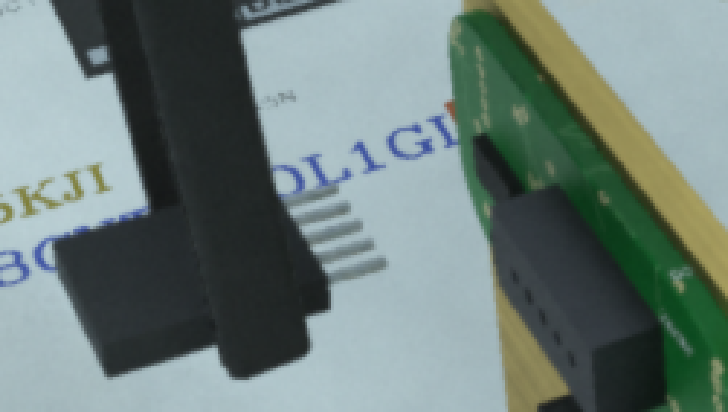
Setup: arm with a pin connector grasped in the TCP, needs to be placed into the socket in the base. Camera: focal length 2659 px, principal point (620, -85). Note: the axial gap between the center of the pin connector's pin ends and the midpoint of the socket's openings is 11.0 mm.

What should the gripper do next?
Swing the pin connector's rear end 2 degrees toward the bottom of the picture and 2 degrees away from the viewer, pivoting on its leading end. Move the pin connector 15.3 mm toward the bottom of the picture and 17.2 mm toward the viewer. Then push it straight in.
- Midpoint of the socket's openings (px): (542, 316)
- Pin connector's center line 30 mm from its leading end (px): (88, 305)
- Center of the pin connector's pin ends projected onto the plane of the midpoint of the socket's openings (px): (454, 191)
